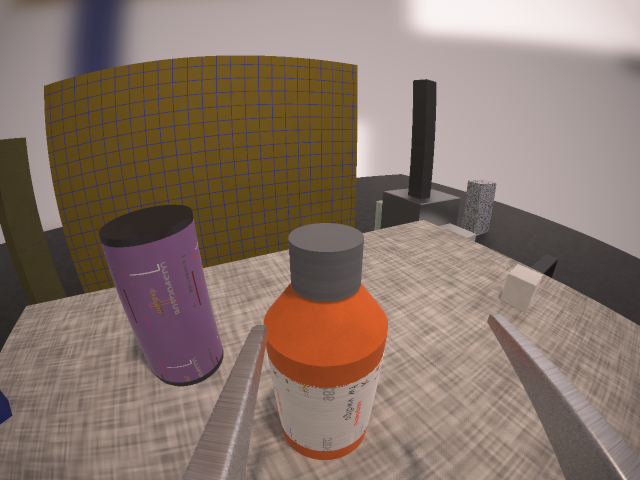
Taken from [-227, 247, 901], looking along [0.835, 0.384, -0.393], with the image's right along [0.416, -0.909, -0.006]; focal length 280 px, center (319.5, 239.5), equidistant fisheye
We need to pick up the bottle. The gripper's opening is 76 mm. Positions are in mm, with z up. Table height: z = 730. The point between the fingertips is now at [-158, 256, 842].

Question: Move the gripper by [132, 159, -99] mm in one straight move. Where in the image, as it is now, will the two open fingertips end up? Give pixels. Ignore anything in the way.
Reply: [224, 282] and [292, 283]

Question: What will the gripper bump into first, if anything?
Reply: The bottle

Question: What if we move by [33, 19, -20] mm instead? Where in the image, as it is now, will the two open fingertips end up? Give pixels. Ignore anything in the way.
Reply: [276, 308] and [433, 304]

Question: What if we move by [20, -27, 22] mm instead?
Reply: [376, 256] and [557, 251]

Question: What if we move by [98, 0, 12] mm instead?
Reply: [361, 209] and [475, 211]

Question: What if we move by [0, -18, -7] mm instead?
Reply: [318, 361] and [523, 338]
